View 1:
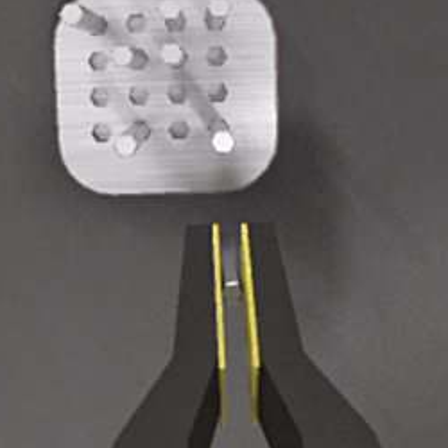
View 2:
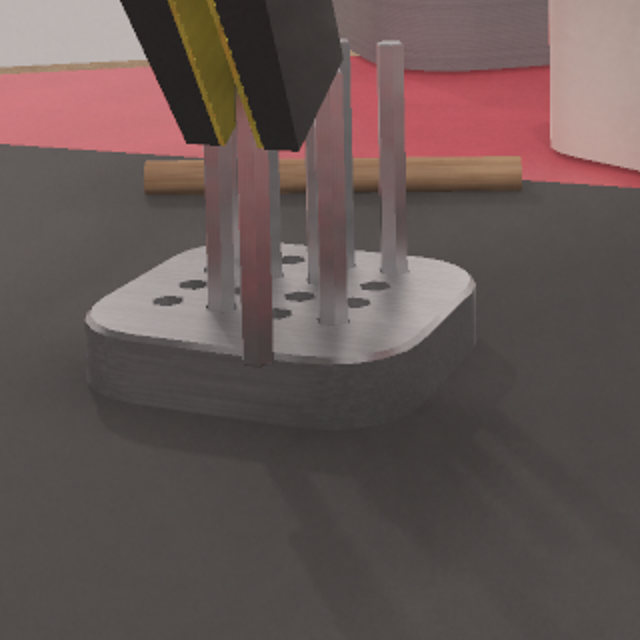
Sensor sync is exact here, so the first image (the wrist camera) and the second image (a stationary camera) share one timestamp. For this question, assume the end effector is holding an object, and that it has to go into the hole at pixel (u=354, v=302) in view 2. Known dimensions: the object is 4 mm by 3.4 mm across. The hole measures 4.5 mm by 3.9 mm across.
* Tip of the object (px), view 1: [224, 242]
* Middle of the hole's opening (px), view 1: [217, 92]
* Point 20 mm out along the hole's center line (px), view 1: [219, 95]
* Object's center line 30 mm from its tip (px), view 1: [230, 282]
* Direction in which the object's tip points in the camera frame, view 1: [-0.03, -0.23, 0.97]
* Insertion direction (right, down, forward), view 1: [-0.03, -0.23, 0.97]
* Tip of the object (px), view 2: [257, 361]
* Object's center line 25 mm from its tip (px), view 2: [251, 143]
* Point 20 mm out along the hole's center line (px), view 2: [351, 151]
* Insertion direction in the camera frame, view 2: [0.02, 1.00, 0.09]
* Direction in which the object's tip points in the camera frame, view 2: [0.02, 1.00, 0.09]
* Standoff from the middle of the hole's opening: 0.28 cm
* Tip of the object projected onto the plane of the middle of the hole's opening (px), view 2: [258, 385]
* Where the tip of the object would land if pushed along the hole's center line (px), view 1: [223, 239]
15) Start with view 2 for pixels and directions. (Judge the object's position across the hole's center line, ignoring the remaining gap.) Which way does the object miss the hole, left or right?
left
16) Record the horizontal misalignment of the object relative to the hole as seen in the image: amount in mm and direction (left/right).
11.9 mm left
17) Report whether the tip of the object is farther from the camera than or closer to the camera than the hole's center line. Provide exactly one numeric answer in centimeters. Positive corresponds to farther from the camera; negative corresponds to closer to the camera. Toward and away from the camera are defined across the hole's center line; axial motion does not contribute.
-2.79
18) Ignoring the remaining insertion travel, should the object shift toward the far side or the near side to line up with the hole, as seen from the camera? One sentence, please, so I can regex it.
It should shift toward the far side.
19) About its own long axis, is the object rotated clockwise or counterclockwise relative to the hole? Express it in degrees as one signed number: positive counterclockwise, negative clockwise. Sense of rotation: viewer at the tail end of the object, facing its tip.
0
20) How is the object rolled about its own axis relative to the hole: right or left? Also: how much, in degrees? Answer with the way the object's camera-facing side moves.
0 deg
